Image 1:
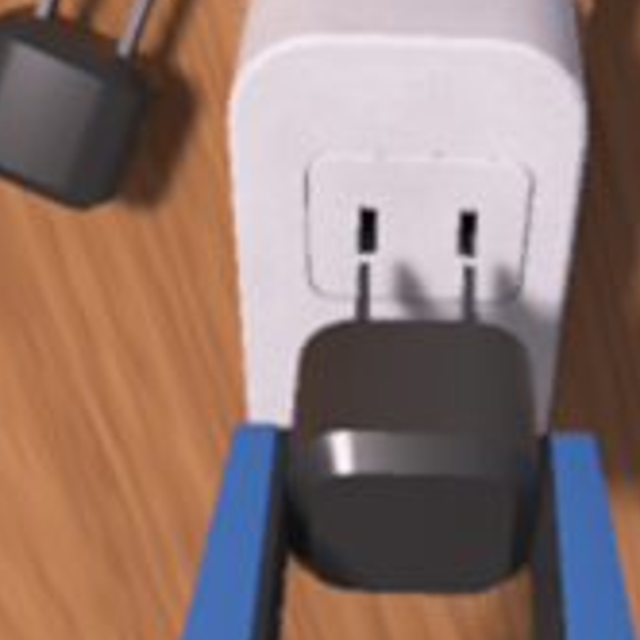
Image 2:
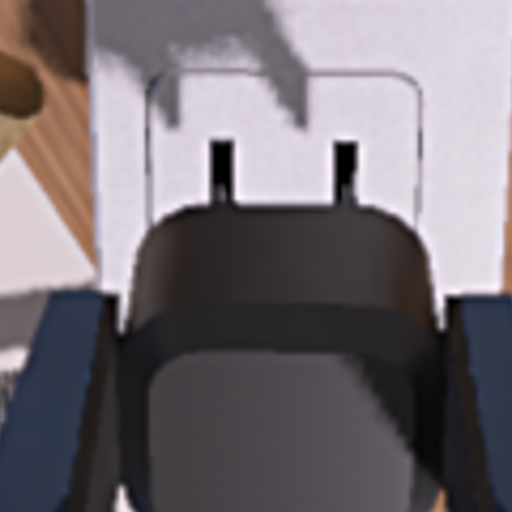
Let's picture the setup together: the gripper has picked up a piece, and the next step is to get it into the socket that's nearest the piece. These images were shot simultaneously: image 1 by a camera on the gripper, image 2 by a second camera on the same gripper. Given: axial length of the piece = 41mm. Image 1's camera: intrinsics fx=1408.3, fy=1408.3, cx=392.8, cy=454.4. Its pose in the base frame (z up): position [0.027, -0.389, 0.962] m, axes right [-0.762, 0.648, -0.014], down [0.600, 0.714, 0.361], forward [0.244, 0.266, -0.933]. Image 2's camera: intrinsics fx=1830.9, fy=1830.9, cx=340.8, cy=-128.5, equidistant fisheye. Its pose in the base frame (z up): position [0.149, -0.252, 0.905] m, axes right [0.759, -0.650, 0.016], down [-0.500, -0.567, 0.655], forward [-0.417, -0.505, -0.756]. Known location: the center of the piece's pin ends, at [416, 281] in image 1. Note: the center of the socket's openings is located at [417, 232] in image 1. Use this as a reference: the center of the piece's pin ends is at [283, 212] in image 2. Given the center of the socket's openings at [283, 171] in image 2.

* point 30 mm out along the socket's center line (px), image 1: [413, 393]
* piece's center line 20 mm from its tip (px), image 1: [413, 393]
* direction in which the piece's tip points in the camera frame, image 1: [0.02, -0.71, 0.70]
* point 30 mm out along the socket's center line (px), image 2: [282, 319]
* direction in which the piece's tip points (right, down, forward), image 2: [-0.02, -0.29, 0.96]
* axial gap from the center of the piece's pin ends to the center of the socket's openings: 10 mm
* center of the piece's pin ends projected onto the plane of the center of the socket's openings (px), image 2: [283, 169]
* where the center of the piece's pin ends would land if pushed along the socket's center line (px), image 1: [417, 234]
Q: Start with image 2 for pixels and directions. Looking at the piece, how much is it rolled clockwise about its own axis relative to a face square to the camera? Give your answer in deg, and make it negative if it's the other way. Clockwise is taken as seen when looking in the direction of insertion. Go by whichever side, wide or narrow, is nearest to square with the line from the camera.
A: 0
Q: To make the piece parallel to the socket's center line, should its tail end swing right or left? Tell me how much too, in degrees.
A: 0 deg
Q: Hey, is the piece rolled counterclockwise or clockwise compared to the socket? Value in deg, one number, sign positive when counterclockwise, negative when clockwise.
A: 0
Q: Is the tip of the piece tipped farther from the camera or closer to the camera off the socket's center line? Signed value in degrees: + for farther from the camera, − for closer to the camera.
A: 0
